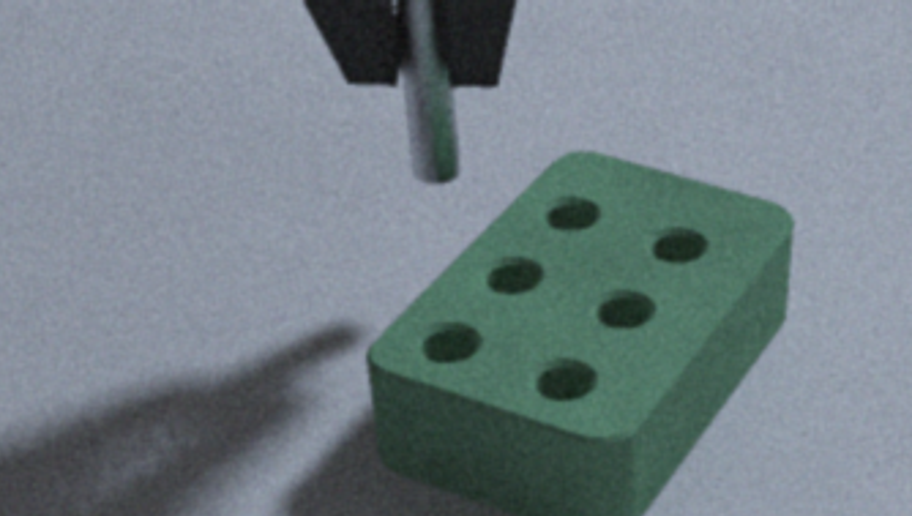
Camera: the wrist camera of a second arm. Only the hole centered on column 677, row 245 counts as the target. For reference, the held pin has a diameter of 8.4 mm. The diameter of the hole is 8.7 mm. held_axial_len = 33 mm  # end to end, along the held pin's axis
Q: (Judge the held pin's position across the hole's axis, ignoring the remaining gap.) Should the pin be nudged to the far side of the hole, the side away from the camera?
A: No
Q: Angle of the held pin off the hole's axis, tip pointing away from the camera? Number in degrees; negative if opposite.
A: 0
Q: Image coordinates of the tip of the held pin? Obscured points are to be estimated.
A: [436, 171]
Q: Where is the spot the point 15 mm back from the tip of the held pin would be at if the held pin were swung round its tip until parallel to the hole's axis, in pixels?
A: [429, 90]
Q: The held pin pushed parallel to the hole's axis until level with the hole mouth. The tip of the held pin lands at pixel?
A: [438, 187]
